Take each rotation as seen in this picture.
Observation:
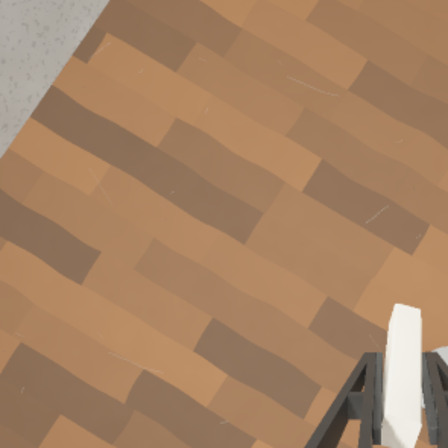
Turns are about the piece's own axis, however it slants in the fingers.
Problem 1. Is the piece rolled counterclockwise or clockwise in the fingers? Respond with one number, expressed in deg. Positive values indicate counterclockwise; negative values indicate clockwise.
-16
